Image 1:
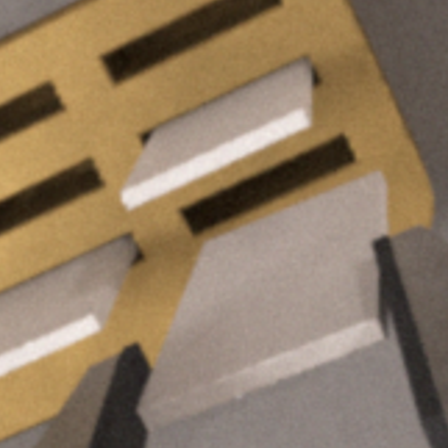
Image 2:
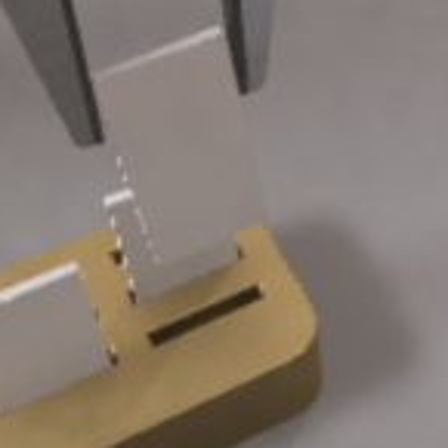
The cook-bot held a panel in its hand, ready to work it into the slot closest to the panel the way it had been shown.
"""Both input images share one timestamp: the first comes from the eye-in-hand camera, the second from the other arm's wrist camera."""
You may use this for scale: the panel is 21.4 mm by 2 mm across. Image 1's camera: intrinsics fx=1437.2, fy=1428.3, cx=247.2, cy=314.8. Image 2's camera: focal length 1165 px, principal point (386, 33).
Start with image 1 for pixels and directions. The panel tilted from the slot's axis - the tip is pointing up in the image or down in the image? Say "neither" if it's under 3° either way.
neither
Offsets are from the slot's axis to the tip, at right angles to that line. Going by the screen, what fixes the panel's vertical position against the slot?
Bring it lower
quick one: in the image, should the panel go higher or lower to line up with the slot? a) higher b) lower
b
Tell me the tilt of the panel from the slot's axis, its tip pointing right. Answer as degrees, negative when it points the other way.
2.5
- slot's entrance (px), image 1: (267, 186)
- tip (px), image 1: (294, 214)
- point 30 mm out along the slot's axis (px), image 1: (258, 251)
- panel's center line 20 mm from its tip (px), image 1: (283, 268)
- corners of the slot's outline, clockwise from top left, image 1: (179, 211), (345, 135), (357, 161), (192, 236)
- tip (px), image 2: (212, 240)
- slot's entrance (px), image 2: (206, 313)
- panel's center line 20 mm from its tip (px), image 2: (191, 170)
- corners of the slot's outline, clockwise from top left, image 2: (146, 331), (258, 282), (265, 295), (153, 346)
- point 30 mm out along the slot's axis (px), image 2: (183, 216)
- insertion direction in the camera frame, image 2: [0.03, 0.73, 0.68]
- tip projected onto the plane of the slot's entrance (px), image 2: (226, 304)
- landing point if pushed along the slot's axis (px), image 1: (297, 173)
